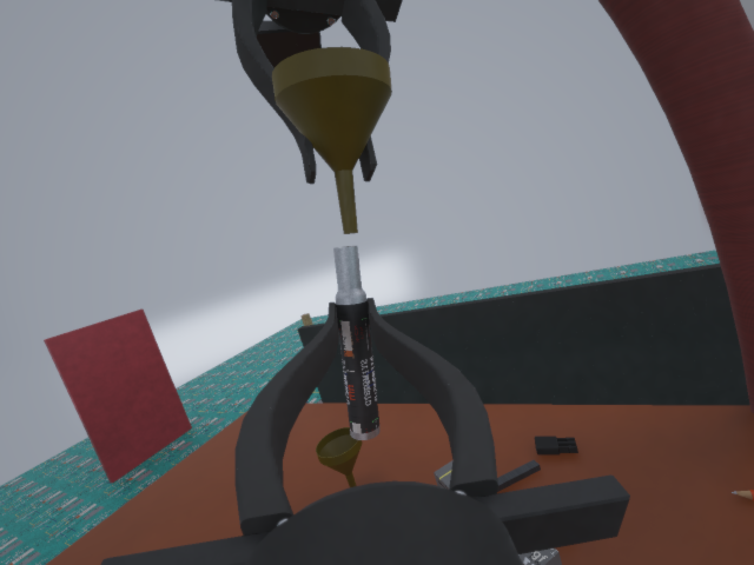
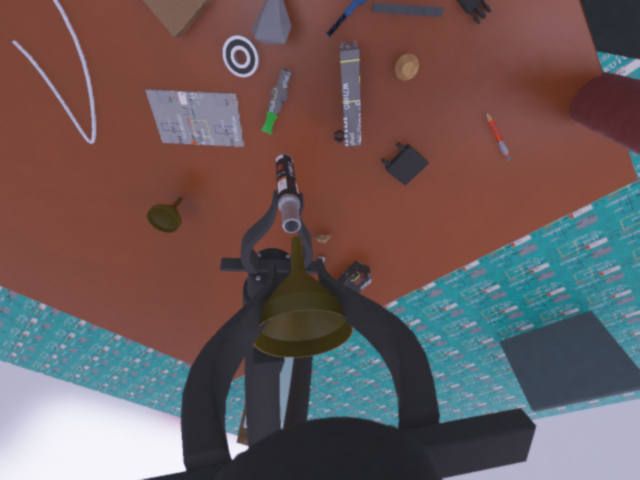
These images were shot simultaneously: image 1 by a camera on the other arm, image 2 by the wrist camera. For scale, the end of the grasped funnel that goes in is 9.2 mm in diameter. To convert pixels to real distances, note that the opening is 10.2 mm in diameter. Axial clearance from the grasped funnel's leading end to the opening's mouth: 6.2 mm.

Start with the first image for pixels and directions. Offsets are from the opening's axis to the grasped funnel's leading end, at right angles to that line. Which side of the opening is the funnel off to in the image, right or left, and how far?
Right, 3.5 mm
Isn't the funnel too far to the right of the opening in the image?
Yes
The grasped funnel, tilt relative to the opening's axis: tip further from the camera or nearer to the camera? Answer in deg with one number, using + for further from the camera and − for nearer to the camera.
+5
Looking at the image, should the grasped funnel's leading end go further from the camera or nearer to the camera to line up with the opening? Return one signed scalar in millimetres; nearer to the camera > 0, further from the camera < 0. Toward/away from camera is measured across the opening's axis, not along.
-7.0
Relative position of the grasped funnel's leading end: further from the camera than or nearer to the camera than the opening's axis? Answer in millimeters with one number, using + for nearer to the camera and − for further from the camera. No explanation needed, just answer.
+7.0
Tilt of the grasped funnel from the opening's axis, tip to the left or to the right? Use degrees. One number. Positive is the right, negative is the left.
+1
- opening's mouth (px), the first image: [345, 246]
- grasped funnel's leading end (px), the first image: [350, 233]
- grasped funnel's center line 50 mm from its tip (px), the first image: [338, 128]
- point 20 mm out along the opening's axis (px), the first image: [341, 208]
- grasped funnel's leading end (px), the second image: [295, 239]
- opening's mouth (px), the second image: [291, 226]
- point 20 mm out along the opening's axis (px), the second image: [294, 245]
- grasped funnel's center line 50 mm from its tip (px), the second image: [300, 300]
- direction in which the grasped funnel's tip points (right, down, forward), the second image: [-0.11, -0.71, 0.69]
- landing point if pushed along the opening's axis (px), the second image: [295, 234]
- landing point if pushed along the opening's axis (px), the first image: [352, 245]
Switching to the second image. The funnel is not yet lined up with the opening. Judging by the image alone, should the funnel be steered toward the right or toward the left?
Toward the left
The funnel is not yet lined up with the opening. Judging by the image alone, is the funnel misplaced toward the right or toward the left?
Toward the right
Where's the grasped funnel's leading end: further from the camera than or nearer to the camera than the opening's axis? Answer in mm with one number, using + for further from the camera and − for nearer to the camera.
+7.7
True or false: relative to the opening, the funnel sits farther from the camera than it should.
True
